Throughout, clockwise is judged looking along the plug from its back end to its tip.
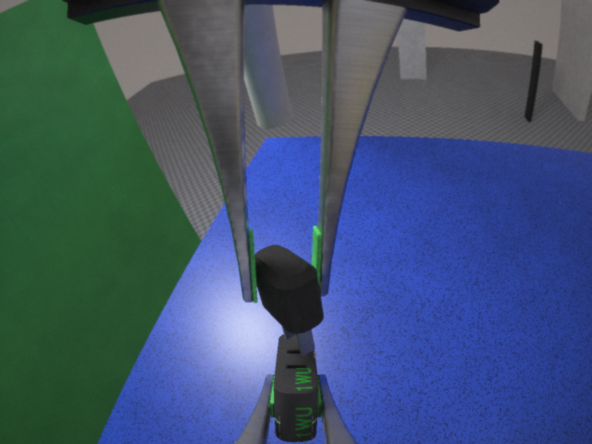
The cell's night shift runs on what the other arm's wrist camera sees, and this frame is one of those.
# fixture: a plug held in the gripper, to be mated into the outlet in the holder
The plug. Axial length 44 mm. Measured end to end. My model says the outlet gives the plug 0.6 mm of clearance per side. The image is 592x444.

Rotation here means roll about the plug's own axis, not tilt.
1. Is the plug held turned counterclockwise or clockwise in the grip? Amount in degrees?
24° counterclockwise
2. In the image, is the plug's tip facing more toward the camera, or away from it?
Away
